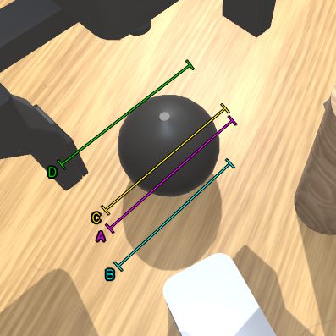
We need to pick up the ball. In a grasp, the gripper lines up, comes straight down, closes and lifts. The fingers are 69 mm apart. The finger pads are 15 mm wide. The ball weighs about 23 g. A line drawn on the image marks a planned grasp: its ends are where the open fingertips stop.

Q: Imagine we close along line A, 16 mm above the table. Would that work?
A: Yes.
